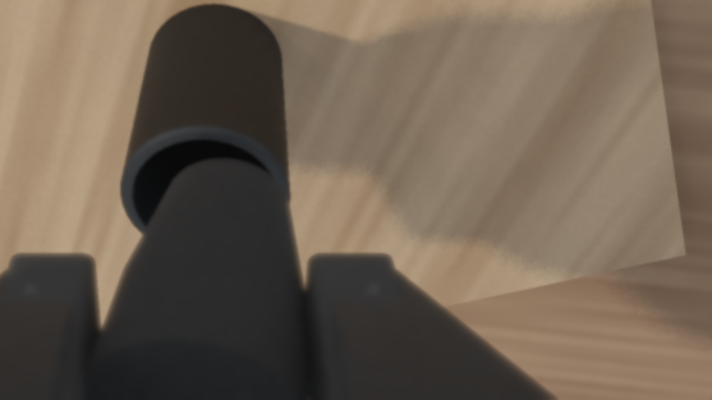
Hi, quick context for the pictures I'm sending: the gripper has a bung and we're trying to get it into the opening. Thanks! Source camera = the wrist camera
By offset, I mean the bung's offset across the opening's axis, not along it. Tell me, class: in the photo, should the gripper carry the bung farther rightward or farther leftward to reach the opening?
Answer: It should carry it farther leftward.
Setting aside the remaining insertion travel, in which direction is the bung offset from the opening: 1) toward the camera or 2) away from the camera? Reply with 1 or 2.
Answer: 1
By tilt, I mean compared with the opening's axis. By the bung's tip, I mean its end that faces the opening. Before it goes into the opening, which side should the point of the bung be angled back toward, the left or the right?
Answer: It should be angled back toward the left.
